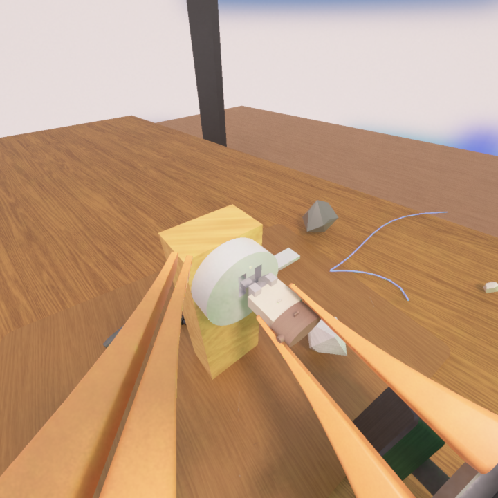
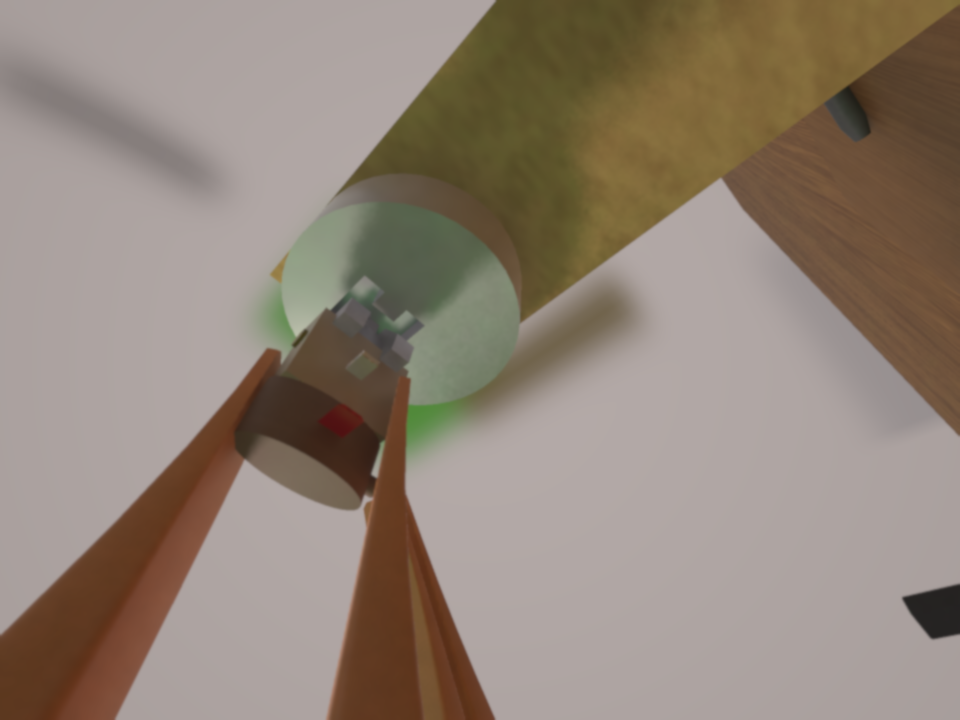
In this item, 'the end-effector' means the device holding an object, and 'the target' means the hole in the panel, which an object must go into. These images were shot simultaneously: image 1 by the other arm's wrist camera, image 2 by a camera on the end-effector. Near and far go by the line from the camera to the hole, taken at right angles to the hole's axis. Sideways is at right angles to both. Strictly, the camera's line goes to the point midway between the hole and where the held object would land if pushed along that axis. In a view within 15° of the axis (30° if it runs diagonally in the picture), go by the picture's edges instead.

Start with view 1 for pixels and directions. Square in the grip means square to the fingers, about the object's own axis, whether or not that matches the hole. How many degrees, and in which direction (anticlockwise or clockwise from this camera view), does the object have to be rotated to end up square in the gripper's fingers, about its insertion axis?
29°, anticlockwise

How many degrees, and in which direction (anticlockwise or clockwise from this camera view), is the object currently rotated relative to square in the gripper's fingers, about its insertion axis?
29°, clockwise

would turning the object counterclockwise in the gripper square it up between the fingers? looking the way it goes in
yes
